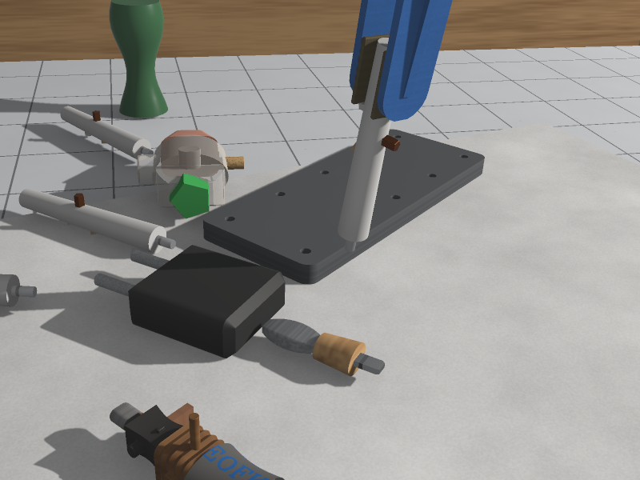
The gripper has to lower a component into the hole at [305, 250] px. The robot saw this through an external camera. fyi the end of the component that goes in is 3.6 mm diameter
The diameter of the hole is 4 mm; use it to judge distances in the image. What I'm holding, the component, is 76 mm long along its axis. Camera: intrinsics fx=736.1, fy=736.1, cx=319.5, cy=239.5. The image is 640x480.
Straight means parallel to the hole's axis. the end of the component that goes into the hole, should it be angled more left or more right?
right
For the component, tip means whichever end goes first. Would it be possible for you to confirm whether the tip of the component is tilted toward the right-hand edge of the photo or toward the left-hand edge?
It is tilted toward the left-hand edge.
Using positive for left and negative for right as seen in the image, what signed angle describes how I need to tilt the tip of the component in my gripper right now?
-6°
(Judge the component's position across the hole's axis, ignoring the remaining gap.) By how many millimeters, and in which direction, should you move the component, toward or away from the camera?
13 mm away from the camera
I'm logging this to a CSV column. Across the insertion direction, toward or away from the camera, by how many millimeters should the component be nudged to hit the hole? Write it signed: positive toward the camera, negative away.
-13
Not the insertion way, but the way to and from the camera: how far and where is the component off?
13 mm too close to the camera
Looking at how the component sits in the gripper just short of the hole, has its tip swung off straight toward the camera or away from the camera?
Its tip has swung 7° away from the camera.
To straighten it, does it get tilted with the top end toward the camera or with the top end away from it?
Top away
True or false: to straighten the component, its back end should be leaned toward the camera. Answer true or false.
false
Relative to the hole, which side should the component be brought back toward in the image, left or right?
Left
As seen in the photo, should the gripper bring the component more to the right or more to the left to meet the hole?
It should bring it more to the left.
